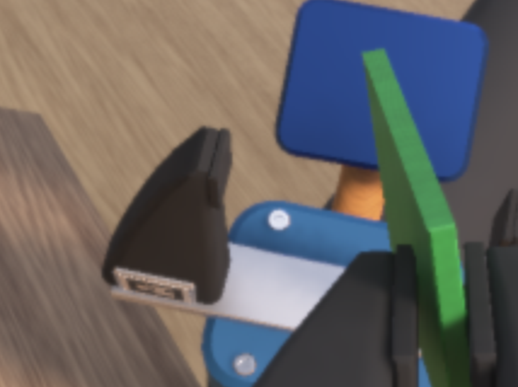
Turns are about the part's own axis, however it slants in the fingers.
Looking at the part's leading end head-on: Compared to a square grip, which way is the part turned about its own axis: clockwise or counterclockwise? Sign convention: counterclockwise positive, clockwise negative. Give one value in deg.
-5

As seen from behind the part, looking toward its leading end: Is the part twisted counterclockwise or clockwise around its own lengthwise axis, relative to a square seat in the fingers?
counterclockwise
